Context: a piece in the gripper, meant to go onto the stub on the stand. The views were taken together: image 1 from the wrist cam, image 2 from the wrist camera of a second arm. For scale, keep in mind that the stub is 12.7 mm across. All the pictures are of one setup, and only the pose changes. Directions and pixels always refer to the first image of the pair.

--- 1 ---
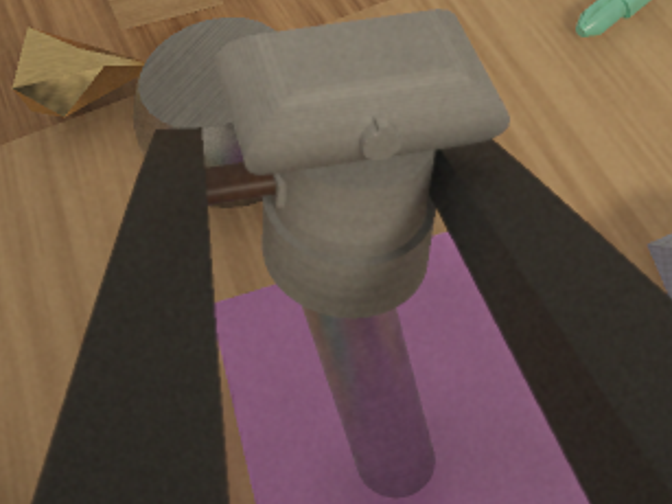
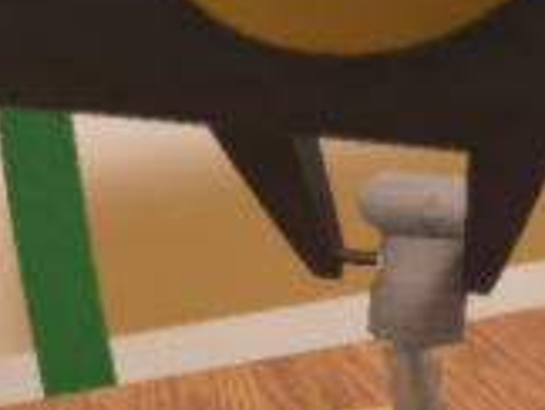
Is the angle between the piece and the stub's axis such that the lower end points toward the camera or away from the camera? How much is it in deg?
Away, 1.6°

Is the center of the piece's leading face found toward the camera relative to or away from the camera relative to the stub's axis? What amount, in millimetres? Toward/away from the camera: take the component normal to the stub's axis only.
Toward, 0.3 mm

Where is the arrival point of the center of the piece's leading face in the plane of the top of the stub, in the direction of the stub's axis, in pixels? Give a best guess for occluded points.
[347, 261]

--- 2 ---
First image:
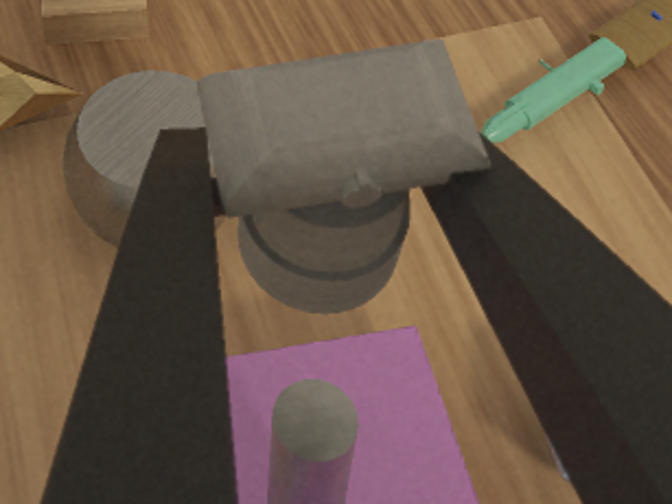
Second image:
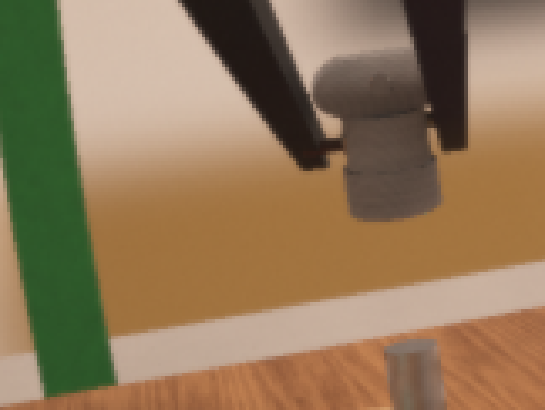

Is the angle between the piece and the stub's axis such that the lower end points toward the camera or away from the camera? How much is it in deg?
Away, 8.2°

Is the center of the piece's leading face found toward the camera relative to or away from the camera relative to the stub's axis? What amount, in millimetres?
Away, 10.9 mm

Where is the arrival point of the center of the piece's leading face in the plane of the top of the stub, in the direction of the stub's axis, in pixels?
[307, 349]

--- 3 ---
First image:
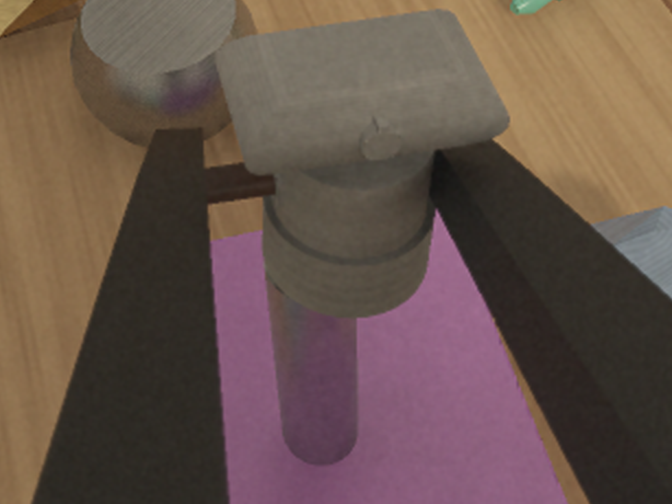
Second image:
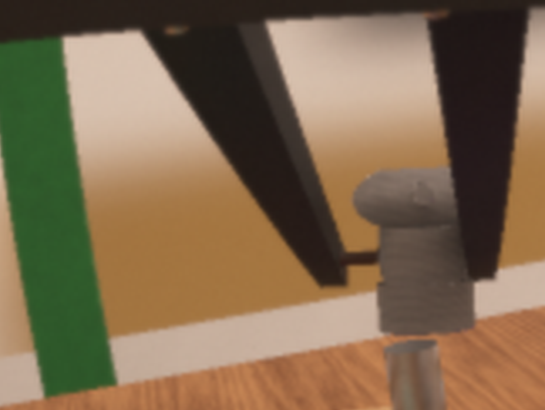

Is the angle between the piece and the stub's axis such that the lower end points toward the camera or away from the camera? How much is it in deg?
Toward, 6.4°

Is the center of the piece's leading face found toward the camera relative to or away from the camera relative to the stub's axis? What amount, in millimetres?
Toward, 0.7 mm

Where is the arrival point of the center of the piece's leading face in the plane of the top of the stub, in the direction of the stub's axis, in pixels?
[344, 264]

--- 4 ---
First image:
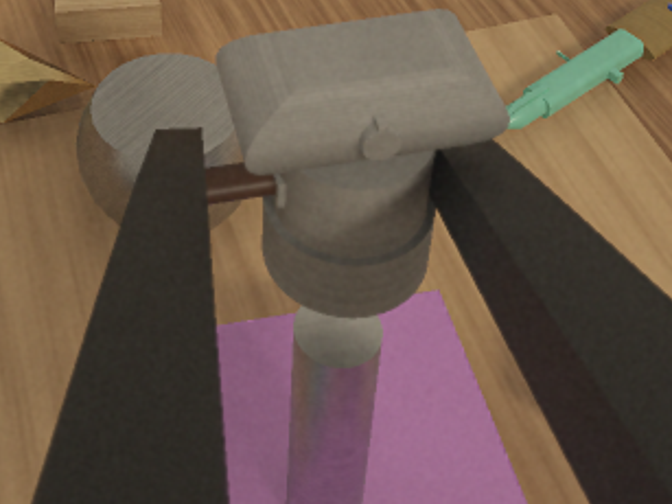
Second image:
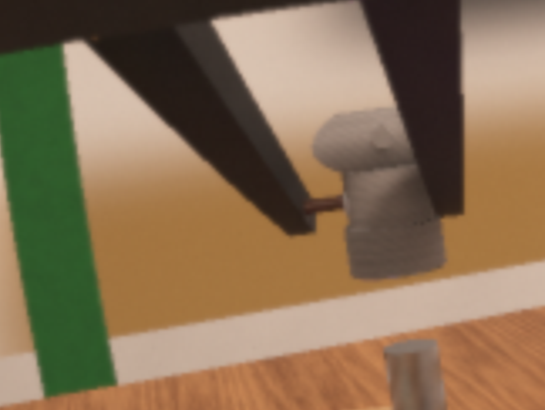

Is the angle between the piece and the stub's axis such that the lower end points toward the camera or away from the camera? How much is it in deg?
0.0°

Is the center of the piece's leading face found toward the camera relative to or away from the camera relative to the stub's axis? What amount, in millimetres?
0.0 mm

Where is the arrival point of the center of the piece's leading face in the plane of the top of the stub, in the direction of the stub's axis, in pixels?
[337, 329]

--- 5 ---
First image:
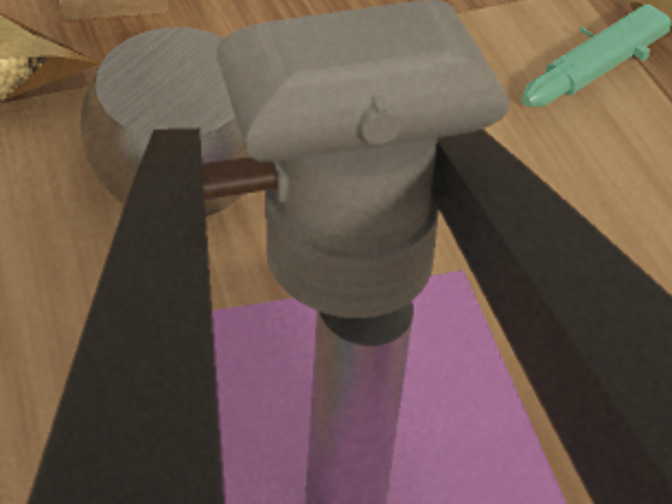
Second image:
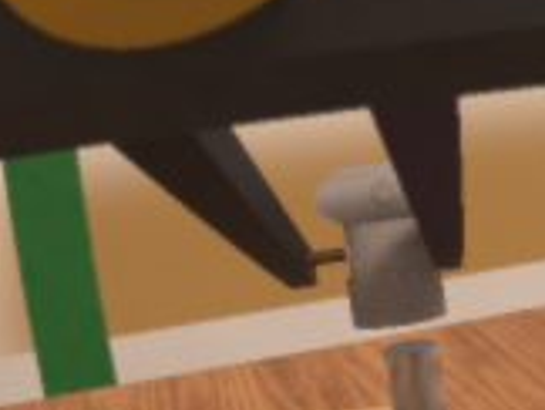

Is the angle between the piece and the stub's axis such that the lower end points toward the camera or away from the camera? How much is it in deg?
Toward, 4.4°

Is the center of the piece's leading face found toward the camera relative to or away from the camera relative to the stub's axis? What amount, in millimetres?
Away, 3.8 mm

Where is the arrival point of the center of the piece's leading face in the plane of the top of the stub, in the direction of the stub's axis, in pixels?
[346, 278]

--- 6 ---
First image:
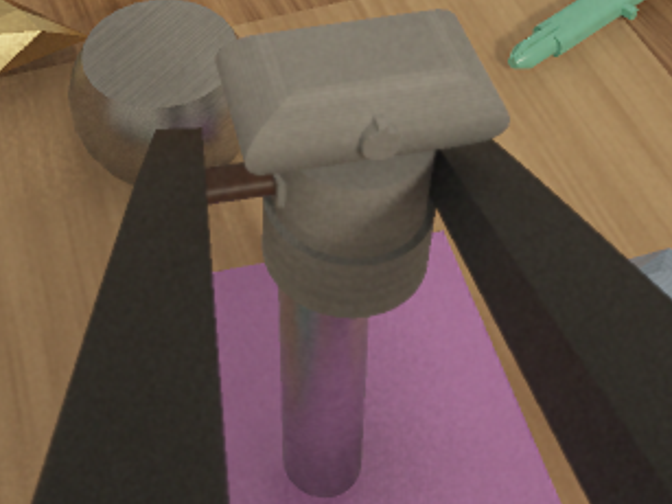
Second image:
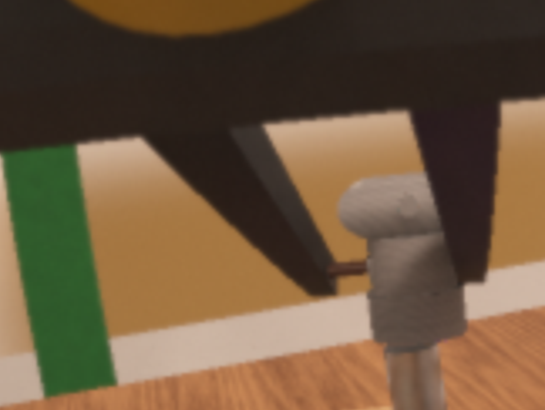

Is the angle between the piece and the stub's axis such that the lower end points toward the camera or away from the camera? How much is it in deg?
Toward, 1.3°

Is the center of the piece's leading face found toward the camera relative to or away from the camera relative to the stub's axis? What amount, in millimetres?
Away, 0.5 mm

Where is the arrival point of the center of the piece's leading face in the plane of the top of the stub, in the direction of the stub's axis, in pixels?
[343, 260]
